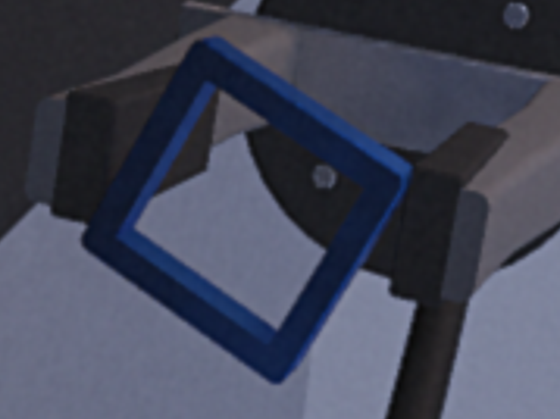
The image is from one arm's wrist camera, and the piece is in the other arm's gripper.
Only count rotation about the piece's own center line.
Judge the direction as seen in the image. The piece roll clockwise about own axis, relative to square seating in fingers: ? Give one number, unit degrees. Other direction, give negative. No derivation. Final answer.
21

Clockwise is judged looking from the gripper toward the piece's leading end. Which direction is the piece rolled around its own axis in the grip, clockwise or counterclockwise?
Counterclockwise

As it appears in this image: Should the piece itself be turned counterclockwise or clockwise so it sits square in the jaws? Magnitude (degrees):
Counterclockwise, 21 deg

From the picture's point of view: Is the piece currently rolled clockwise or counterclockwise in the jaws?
Clockwise
